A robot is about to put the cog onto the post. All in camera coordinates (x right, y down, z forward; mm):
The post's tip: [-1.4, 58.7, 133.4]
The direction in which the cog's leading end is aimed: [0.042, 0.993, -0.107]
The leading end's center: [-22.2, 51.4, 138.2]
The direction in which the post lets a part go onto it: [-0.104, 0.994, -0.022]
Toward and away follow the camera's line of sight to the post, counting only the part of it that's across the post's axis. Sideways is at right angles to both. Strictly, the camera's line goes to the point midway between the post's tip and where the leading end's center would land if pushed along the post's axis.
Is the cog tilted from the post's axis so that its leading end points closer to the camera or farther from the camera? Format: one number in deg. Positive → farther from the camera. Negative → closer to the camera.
-5.3
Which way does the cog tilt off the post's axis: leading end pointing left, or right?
Right
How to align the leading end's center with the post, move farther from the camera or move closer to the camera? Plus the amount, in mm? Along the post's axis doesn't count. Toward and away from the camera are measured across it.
Closer, 5.6 mm
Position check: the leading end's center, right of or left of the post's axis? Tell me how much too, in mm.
Left, 21.3 mm
